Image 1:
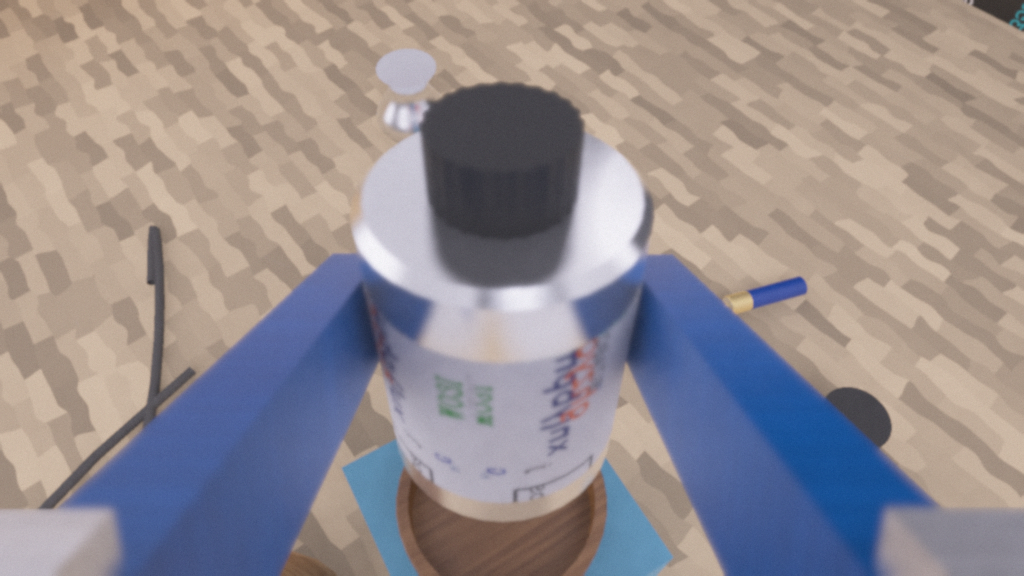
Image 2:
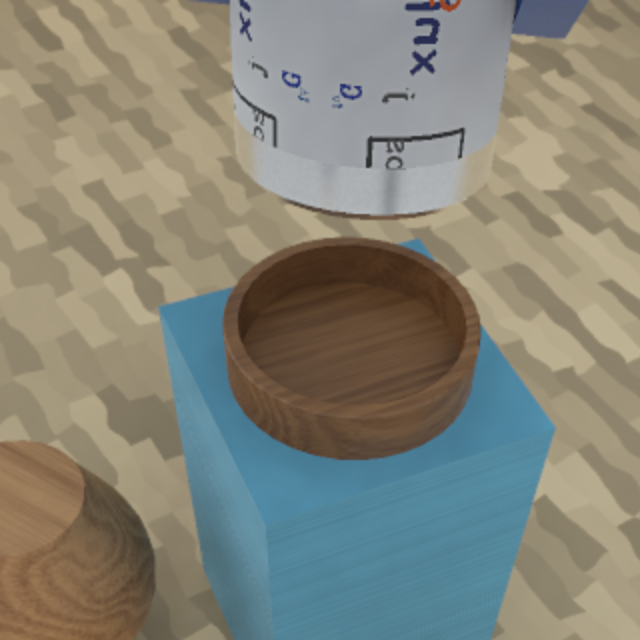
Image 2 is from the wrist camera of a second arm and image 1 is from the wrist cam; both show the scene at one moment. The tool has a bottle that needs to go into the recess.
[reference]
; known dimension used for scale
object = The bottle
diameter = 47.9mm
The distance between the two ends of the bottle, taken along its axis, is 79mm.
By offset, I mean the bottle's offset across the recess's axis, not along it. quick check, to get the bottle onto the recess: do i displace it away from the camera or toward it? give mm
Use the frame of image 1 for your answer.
toward the camera, 6 mm

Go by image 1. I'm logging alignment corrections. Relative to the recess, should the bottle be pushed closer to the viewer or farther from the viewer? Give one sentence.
It should be pushed closer to the viewer.

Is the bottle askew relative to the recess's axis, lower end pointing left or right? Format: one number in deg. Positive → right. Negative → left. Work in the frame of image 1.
0

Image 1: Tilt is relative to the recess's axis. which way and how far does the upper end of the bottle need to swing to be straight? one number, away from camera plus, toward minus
-11°

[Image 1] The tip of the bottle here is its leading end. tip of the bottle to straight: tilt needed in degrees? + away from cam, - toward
+11°
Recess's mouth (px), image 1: [501, 496]
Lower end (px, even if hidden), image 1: [503, 425]
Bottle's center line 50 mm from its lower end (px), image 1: [502, 265]
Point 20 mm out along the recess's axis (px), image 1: [501, 471]
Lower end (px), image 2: [364, 164]
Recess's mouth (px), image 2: [352, 320]
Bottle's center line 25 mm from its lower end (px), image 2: [372, 19]
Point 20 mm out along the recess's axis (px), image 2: [356, 242]
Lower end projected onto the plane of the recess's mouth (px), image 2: [357, 300]
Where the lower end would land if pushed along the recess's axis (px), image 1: [503, 472]
